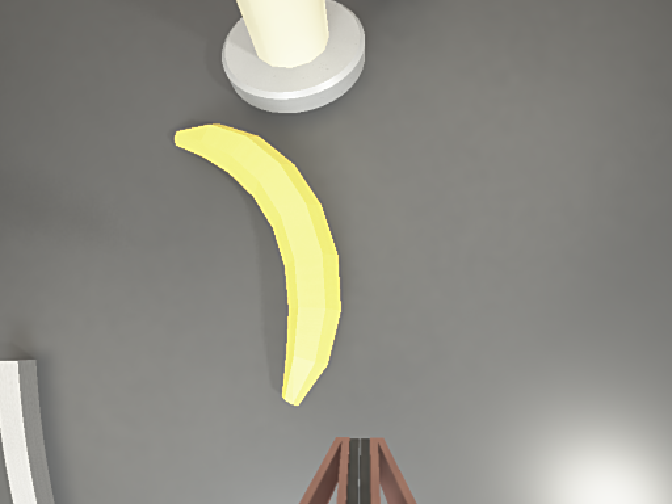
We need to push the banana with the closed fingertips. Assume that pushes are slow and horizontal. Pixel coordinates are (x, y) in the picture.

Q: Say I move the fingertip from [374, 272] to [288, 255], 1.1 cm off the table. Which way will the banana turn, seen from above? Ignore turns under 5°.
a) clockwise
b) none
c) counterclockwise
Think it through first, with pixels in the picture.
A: In the picture, it goes mostly left.
The center of mass is at [278, 226].
The push's line passes below the center of mass.
Pushing left, below the center of mass, turns it clockwise.
Answer: a
